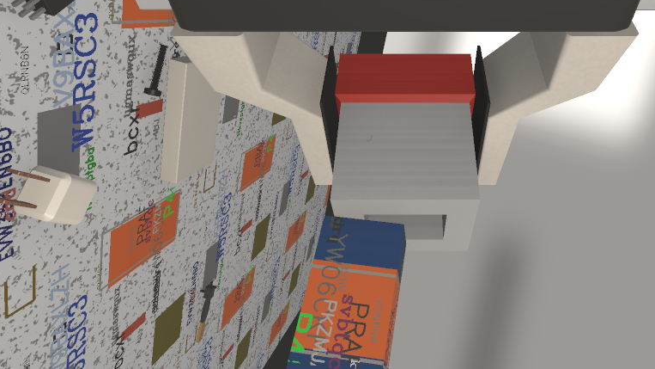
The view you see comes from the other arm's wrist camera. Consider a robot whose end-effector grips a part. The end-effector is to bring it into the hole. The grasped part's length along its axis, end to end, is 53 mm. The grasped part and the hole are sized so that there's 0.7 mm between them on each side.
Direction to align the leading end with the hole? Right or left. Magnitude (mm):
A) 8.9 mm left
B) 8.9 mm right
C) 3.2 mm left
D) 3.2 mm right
B

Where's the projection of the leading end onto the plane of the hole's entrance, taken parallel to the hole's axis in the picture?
(367, 219)

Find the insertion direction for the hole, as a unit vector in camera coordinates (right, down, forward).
[0.00, -0.79, 0.61]

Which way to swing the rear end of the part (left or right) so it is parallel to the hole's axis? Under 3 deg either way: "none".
Right

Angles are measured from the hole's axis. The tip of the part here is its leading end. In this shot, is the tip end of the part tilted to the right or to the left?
It's tilted to the right.

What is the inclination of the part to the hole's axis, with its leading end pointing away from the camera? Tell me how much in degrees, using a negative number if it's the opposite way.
-4.9

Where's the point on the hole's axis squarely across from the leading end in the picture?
(405, 237)

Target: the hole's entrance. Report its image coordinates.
(405, 227)

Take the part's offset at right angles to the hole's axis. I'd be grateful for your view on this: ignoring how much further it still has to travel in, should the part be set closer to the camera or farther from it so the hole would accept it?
farther

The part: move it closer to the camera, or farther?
Farther

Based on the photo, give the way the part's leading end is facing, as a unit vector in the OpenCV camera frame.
[0.14, -0.83, 0.54]

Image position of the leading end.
(367, 229)
